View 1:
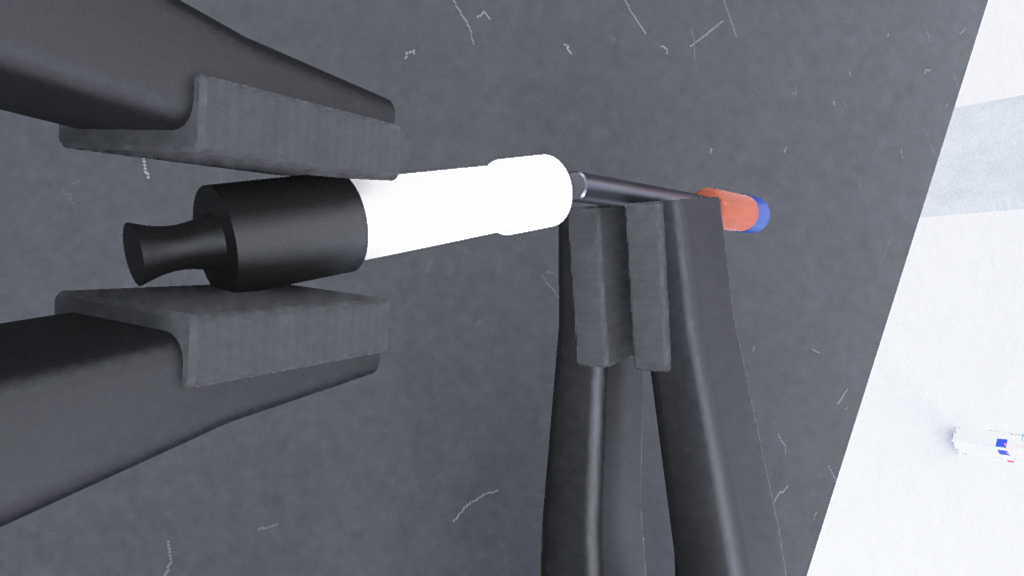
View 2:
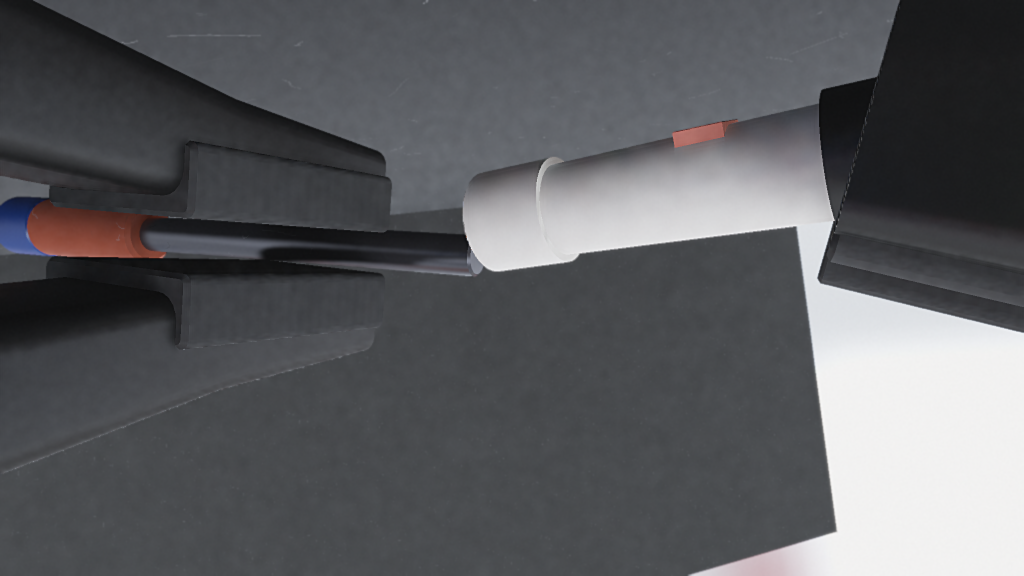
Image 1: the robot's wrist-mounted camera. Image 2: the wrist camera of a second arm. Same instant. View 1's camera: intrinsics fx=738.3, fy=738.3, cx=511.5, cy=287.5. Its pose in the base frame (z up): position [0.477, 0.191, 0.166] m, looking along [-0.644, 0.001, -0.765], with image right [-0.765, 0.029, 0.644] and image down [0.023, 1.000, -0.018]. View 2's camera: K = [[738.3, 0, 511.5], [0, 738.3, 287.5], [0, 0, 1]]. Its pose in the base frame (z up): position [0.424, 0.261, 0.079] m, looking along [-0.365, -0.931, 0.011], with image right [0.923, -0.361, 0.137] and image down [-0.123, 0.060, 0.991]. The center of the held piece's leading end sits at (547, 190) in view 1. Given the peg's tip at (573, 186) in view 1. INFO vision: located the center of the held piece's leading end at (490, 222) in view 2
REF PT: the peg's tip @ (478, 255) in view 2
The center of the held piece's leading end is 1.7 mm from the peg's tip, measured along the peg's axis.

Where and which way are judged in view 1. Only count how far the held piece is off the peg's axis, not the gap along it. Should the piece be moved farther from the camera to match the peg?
No

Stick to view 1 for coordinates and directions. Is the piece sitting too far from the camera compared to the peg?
Yes
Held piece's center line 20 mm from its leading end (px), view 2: (636, 196)
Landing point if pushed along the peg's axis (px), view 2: (478, 221)

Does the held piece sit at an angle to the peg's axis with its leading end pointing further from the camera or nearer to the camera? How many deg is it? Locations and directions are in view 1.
8° nearer

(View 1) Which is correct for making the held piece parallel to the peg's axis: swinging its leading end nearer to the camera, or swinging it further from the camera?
Further
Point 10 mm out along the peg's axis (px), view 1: (539, 180)
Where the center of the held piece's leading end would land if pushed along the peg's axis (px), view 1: (552, 191)

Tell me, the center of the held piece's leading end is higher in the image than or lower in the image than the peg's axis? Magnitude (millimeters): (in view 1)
1 mm lower

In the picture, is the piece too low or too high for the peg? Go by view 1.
It's too low in the picture.
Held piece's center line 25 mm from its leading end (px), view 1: (432, 208)
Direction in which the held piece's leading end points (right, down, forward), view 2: [-0.85, 0.10, 0.52]
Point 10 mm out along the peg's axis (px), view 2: (551, 260)
